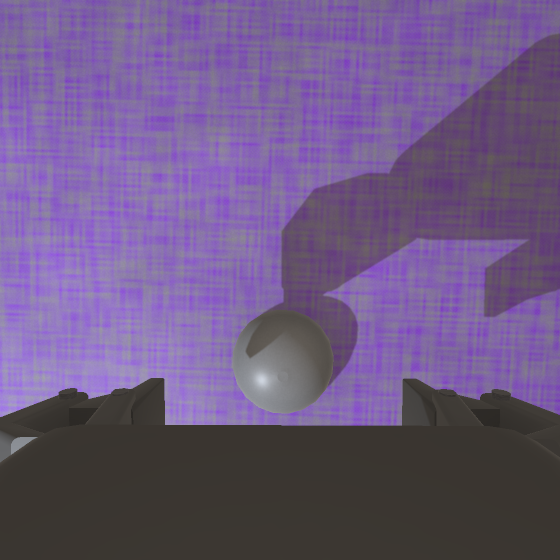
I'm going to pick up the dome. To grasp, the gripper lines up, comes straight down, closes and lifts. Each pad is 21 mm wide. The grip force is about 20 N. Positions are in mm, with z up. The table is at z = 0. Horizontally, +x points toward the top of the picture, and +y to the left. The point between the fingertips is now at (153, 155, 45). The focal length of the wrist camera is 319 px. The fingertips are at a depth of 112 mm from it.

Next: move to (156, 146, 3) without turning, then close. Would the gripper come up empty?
No.
